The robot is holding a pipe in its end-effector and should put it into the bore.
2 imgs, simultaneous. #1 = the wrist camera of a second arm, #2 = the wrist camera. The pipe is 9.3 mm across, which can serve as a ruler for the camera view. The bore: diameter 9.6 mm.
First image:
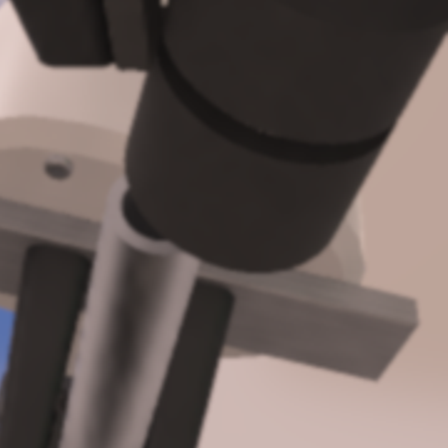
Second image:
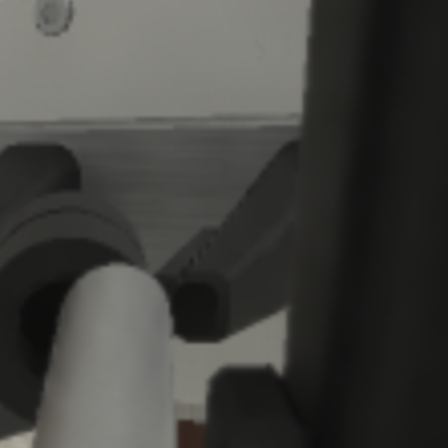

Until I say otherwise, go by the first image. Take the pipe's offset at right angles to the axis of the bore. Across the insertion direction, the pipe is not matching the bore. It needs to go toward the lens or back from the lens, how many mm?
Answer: Toward the lens, 2.9 mm.
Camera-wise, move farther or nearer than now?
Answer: Nearer
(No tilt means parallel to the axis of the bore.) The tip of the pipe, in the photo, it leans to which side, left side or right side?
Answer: left
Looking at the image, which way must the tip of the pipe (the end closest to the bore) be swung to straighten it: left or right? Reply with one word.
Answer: right
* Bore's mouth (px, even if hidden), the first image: (235, 172)
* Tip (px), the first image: (160, 207)
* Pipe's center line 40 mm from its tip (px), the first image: (105, 427)
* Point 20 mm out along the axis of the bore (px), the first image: (176, 316)
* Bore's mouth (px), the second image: (65, 336)
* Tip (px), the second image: (114, 322)
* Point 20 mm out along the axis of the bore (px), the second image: (66, 403)
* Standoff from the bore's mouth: 10.7 mm
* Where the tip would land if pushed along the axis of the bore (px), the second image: (110, 292)
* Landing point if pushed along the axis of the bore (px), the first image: (188, 124)
